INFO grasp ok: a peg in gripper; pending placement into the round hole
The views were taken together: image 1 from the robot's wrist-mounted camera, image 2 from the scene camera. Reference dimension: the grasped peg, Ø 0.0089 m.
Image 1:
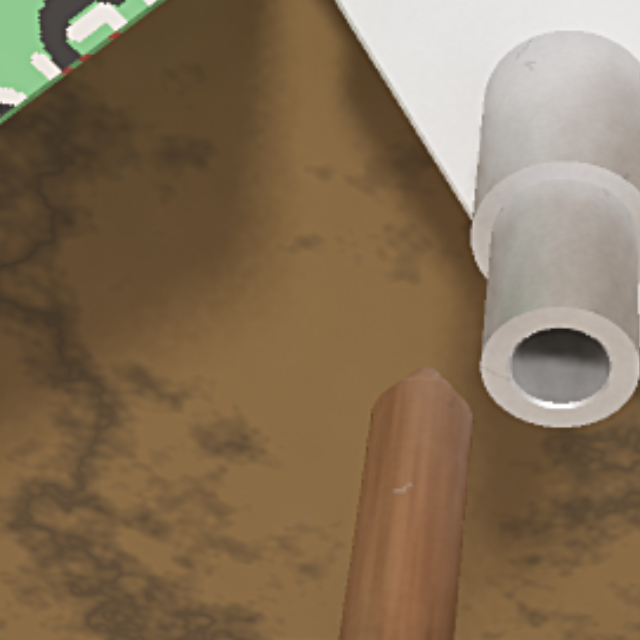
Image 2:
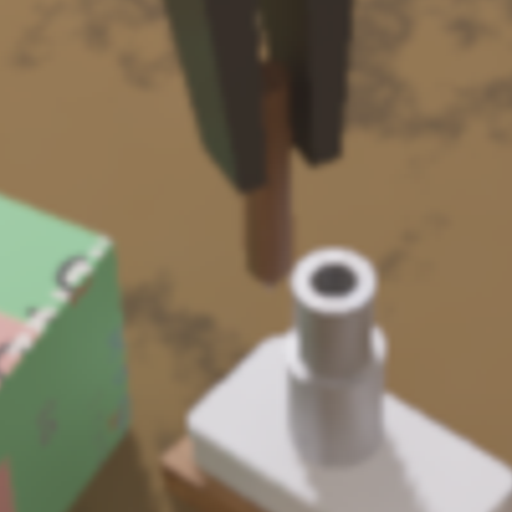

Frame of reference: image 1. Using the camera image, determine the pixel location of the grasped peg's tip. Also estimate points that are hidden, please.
[426, 378]
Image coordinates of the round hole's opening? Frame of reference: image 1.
[560, 369]
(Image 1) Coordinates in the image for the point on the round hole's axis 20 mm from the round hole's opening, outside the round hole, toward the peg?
[554, 528]
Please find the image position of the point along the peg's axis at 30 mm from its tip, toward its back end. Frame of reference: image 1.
[397, 636]
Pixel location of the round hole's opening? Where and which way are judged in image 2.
[333, 280]
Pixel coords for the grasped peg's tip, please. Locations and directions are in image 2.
[270, 283]
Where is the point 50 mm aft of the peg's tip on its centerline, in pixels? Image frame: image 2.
[263, 84]
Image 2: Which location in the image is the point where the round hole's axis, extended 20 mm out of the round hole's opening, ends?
[332, 204]
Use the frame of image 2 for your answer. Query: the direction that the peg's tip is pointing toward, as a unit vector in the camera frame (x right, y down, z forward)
[0.05, 0.72, 0.69]
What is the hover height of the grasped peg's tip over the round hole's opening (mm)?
3.5 mm
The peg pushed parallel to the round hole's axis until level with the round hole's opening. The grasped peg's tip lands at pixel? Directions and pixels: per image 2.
[271, 295]
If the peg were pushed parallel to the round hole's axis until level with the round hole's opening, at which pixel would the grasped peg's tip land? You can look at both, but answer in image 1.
[429, 353]
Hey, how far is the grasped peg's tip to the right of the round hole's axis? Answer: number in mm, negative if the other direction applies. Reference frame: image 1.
-11.9
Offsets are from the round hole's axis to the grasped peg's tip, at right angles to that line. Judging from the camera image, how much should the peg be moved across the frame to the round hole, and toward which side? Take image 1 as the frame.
11.9 mm toward the right
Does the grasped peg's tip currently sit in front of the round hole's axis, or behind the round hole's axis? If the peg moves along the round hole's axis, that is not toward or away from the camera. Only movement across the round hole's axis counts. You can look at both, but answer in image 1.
in front
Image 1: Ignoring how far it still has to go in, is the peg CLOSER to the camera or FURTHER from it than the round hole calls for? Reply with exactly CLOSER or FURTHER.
CLOSER
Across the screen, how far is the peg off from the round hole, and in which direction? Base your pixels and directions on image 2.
11.5 mm to the left
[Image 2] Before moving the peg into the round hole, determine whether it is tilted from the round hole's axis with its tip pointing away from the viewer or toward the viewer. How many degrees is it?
0 deg
